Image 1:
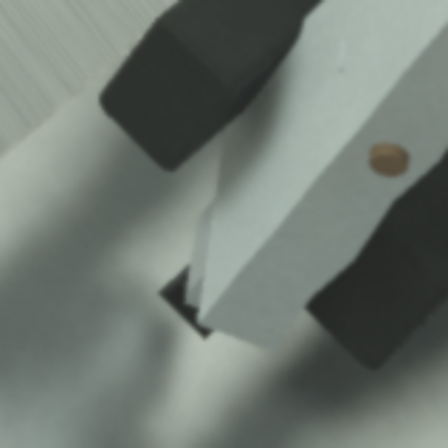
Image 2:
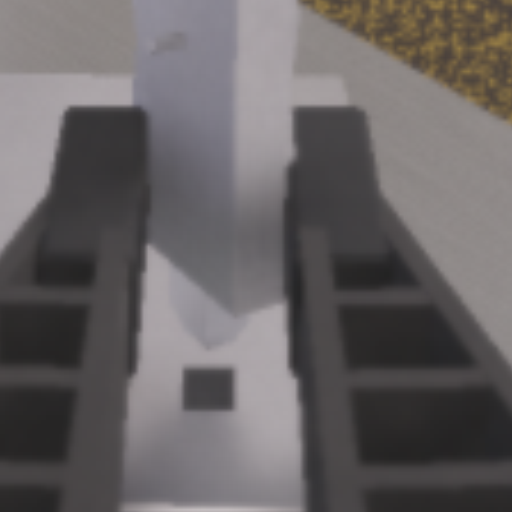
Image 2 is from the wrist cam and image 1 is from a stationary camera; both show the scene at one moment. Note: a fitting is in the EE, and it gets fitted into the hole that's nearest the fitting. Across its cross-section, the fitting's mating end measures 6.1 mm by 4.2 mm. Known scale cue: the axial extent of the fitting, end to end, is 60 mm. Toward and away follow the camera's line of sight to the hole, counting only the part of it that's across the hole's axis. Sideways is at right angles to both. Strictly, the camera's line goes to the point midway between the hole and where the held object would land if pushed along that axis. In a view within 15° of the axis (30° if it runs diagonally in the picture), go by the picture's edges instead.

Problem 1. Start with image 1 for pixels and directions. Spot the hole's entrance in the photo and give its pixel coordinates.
x=207, y=291

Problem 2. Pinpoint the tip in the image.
x=205, y=286

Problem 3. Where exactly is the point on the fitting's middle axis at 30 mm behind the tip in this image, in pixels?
x=406, y=41

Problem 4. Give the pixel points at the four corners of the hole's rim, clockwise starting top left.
x=156, y=292, x=210, y=243, x=258, y=290, x=204, y=340

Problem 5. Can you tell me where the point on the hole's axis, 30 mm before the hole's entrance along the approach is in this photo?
x=405, y=50

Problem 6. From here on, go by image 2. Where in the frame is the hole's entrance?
x=208, y=388

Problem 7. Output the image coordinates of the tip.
x=208, y=335

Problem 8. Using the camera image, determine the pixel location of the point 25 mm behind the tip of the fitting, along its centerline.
x=210, y=57

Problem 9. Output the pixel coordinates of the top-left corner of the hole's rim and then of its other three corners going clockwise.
x=182, y=367, x=234, y=367, x=234, y=409, x=180, y=409

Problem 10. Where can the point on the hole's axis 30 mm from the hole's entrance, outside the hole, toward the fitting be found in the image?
x=209, y=52

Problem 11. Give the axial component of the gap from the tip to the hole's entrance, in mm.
3.5 mm

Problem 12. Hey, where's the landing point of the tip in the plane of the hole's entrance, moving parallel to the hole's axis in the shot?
x=208, y=370

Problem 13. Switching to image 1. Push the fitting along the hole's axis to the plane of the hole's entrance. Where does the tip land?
x=184, y=312

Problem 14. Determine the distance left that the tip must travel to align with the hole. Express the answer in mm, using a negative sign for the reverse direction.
-0.3

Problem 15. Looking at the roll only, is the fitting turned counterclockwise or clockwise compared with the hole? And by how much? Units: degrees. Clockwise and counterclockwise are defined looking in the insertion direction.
Counterclockwise, 31 degrees

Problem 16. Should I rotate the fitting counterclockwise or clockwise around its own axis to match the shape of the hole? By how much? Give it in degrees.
Clockwise, 31 degrees

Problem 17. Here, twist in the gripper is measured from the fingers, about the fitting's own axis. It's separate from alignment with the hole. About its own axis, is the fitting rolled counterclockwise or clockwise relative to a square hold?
Counterclockwise

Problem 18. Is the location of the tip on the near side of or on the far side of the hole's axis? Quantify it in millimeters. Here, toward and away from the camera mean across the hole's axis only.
Near side, 2.7 mm

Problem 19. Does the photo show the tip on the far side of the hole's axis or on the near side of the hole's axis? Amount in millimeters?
Near side, 2.7 mm

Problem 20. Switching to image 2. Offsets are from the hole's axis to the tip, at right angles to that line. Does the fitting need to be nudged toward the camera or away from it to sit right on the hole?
Toward it

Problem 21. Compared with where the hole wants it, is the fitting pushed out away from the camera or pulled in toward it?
Pushed out
